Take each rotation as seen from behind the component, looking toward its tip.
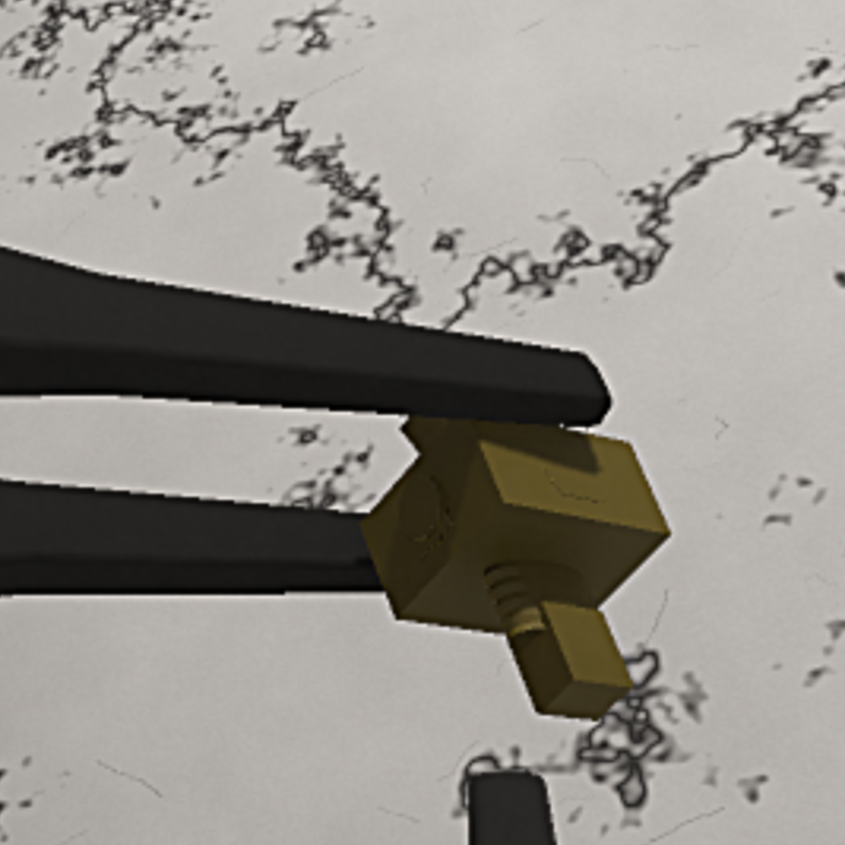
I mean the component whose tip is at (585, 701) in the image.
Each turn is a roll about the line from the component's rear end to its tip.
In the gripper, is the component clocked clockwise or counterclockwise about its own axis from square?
counterclockwise

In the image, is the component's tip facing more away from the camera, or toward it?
toward
